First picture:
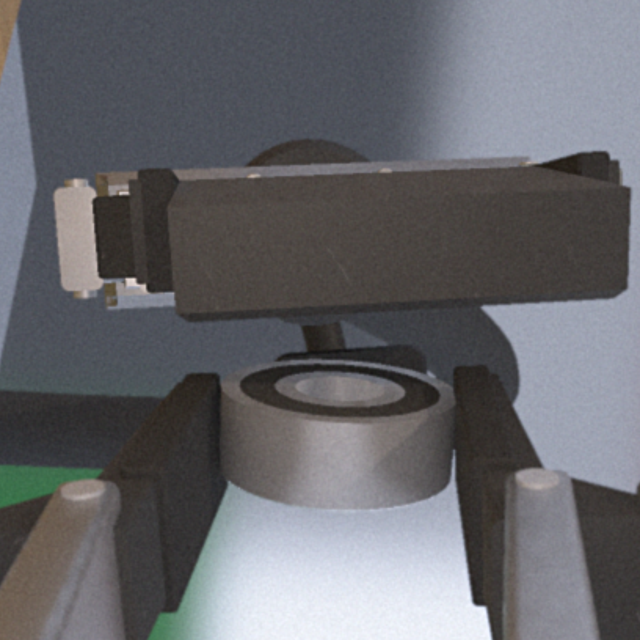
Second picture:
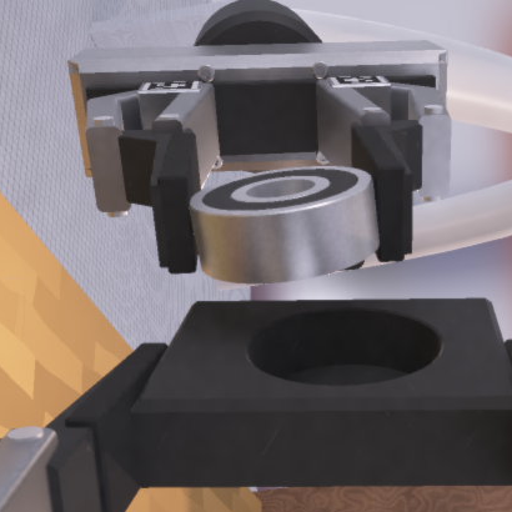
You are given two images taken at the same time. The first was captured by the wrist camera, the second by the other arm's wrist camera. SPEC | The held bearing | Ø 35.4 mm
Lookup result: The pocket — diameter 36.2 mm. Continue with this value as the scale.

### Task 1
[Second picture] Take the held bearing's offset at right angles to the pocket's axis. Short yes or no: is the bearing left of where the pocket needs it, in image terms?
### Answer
Yes
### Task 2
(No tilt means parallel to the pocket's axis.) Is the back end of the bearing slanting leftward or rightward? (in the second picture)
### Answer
It slants leftward.
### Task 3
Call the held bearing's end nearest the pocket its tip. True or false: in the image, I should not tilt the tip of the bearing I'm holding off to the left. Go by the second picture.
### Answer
False
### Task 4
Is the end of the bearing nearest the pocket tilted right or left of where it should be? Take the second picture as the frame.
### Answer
right
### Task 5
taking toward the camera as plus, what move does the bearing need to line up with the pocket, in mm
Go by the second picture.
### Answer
+17.1 mm
